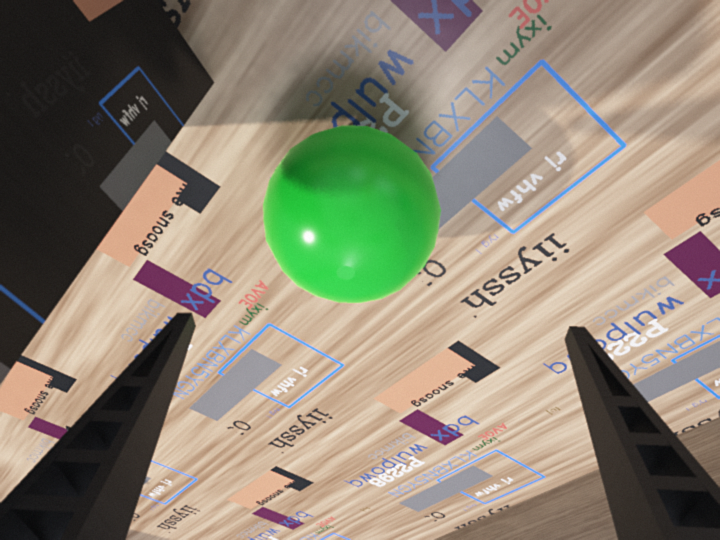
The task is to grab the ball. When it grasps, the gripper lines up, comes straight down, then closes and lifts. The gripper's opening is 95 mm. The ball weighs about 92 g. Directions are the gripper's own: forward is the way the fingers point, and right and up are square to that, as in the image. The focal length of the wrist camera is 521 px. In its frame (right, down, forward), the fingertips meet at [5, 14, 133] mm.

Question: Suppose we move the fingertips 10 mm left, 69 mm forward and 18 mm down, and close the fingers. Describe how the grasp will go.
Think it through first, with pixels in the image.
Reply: Open fingertips: [230, 221] and [480, 228]
Their height above the table: 36 mm
Way in: clear.
The fingers overlap it by 31 mm from their tips.
Width at the pads: 65 mm
Once gripped, the pads press on it about 10° from head-on.
Weight: about 92 g
Center of mass: [351, 215], 2 mm horizontally from the middle of where it's gripped
The pads can hold that.
Answer: It's held firmly, and lifts cleanly.
